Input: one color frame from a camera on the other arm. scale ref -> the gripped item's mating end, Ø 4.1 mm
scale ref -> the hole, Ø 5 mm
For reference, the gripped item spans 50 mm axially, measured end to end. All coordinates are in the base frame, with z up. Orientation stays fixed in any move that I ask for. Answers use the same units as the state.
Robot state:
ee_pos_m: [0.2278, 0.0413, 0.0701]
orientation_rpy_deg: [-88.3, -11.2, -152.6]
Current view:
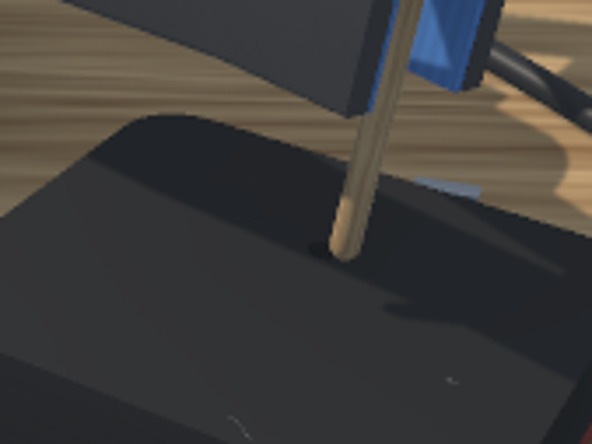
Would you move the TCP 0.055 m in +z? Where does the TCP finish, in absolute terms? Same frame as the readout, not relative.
[0.2278, 0.0413, 0.1251]
